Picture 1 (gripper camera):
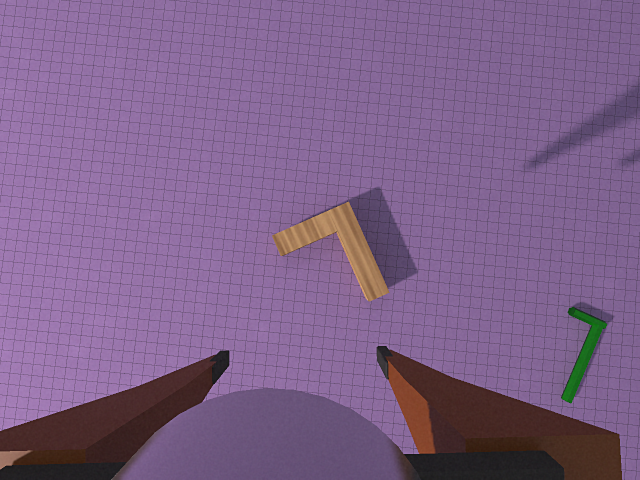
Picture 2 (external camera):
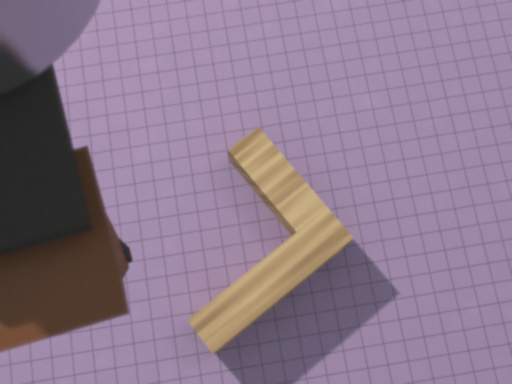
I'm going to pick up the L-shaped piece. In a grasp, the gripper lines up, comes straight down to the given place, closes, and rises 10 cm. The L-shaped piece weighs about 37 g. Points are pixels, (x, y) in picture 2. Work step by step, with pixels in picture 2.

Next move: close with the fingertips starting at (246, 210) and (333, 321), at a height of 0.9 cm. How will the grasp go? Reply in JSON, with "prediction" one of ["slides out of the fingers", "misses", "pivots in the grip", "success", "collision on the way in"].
Way in: clear.
The fingers overlap it by 1.1 cm from their tips.
Width at the pads: 1.9 cm
Once gripped, the pads press on it head-on.
Weight: about 37 g
Center of mass: (273, 242), 1.4 cm horizontally from the middle of where it's gripped
The pads can hold that.
Answer: {"prediction": "success"}
